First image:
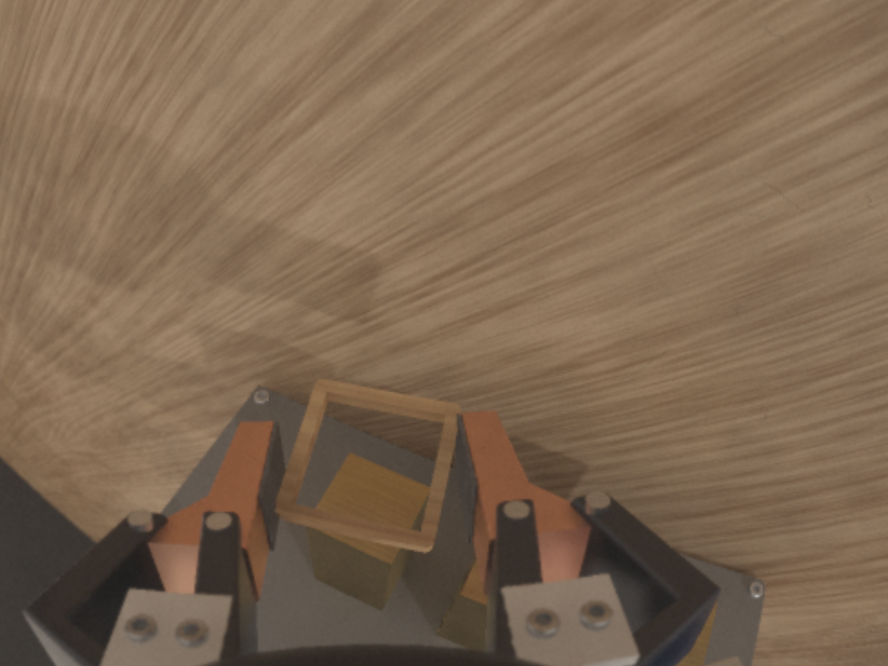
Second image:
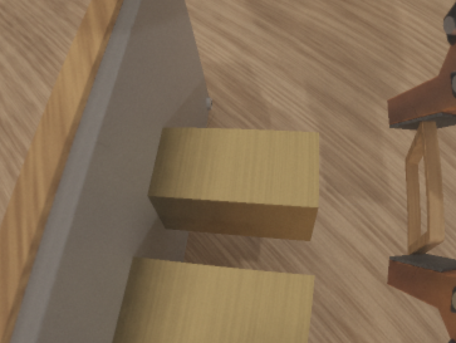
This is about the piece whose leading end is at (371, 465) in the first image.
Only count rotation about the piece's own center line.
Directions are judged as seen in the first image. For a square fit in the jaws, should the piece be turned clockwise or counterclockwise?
Counterclockwise
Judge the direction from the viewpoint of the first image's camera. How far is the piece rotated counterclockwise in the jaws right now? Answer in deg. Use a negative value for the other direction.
-15
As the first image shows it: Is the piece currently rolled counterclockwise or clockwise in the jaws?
Clockwise
